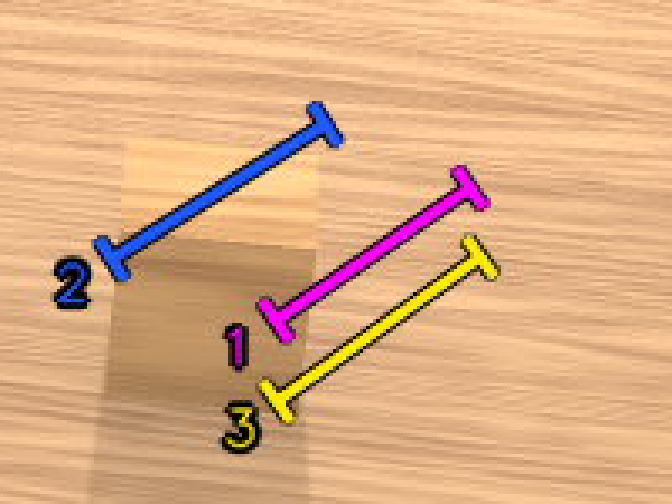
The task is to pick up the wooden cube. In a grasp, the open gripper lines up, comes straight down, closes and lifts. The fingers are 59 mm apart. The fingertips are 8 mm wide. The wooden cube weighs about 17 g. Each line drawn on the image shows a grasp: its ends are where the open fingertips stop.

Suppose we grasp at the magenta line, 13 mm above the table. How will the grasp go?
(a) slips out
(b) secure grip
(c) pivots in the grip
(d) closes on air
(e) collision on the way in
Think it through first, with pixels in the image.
Open fingertips: (275, 320) and (469, 187)
Way in: a finger hits the wooden cube at (306, 237).
Answer: e
